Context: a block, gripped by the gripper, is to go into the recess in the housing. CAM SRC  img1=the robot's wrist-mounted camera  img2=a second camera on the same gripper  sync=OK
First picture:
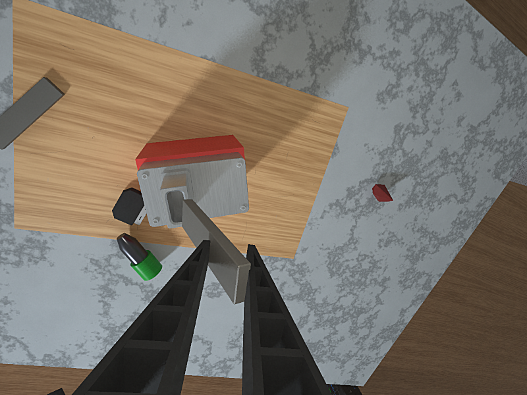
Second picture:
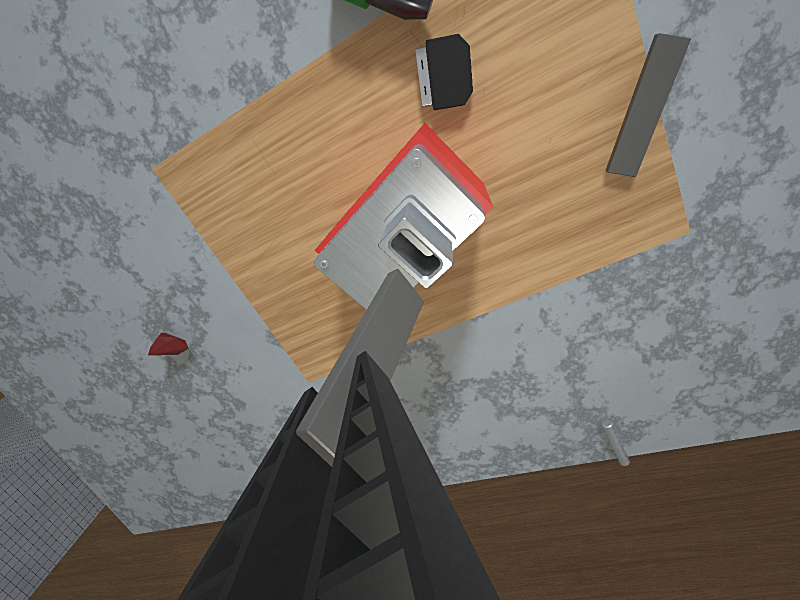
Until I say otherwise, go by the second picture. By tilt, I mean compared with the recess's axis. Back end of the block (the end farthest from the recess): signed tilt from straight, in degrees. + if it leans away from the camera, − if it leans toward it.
14°

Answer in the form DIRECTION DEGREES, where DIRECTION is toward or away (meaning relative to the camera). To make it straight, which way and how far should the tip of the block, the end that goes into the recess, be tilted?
away 14

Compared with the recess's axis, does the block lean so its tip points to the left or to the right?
right

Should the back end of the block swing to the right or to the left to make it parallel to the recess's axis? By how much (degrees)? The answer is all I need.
right, 10 deg

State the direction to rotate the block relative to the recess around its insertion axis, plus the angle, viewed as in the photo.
counterclockwise, 12°

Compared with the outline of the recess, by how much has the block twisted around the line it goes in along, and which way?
Clockwise, 12°.

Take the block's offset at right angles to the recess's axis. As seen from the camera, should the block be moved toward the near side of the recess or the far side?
near

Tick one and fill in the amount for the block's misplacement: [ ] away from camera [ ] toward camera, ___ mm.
Away from camera, 8.0 mm
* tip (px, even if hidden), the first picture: [186, 212]
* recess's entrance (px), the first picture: [177, 207]
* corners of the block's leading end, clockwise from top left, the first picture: [183, 199], [191, 199], [190, 225], [182, 225]
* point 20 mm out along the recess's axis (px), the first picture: [175, 220]
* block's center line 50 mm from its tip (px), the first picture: [216, 250]
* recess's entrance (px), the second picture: [415, 254]
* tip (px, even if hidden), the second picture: [406, 287]
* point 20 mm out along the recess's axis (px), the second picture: [412, 272]
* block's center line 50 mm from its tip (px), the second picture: [362, 375]
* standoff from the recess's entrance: 18.2 mm
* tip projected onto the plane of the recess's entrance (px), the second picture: [409, 270]
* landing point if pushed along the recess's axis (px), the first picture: [187, 201]

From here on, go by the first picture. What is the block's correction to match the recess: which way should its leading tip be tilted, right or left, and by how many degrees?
Right, 17 degrees

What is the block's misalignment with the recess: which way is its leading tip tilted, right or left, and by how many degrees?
Left, 17 degrees
